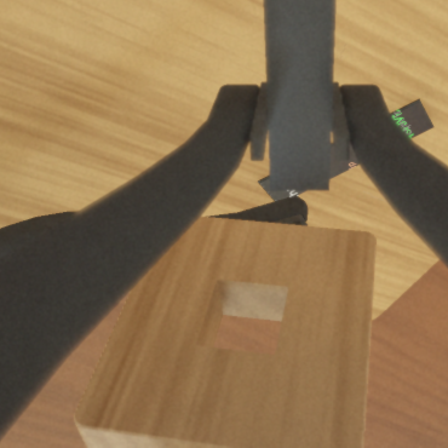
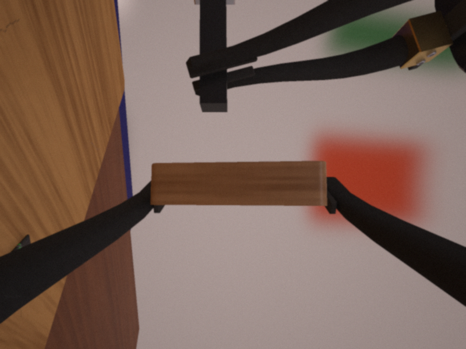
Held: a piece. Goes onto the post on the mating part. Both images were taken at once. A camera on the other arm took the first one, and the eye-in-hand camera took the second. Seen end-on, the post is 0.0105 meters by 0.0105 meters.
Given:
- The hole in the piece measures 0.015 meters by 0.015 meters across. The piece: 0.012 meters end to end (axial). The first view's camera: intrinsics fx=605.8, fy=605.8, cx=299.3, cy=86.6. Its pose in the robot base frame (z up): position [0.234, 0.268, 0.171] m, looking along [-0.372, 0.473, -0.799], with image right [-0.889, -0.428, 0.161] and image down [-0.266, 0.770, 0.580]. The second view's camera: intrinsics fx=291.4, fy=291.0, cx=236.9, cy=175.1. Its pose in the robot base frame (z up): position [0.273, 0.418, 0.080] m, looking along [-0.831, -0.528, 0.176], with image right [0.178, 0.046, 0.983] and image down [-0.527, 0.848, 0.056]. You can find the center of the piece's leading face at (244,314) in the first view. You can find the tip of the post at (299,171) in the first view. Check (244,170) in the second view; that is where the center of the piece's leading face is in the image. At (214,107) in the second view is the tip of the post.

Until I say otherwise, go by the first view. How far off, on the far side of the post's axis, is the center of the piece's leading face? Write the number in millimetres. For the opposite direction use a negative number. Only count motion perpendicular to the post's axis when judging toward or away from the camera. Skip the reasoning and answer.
-11
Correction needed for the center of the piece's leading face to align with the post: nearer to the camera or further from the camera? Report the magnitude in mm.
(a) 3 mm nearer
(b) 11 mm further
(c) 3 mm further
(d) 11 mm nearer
b
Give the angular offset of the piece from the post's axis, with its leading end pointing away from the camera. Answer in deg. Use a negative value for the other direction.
-1
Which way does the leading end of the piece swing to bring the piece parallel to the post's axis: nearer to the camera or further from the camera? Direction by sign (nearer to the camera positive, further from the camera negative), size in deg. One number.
-1
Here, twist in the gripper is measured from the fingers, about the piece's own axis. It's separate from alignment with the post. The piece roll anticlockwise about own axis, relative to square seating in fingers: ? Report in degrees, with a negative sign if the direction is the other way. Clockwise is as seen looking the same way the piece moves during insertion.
6
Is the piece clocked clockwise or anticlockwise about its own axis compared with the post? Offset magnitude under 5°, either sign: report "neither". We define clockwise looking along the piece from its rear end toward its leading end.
anticlockwise
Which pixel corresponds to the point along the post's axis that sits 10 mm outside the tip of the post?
(299,210)
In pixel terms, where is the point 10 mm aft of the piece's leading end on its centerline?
(248,345)
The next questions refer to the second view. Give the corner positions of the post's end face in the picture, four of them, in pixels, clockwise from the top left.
(199,103), (227,103), (227,112), (202,112)
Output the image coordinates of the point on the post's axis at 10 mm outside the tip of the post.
(214,132)
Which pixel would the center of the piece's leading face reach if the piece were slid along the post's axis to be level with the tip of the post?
(243,97)
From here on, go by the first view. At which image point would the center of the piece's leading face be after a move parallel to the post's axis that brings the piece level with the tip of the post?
(236,215)
